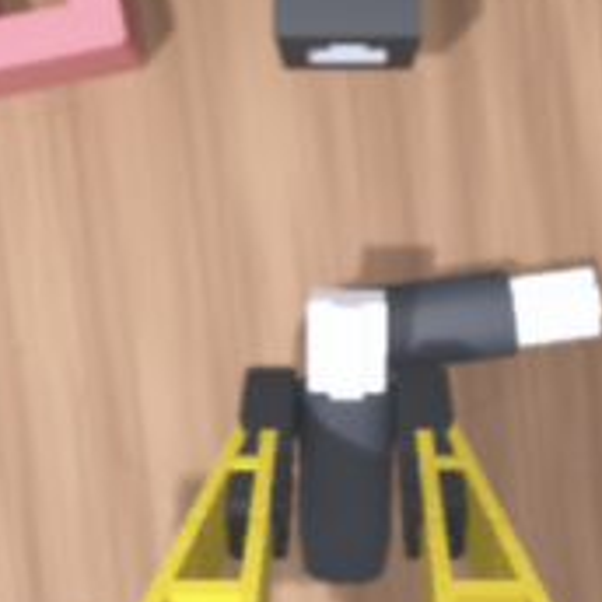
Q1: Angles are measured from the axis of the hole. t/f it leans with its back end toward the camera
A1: false
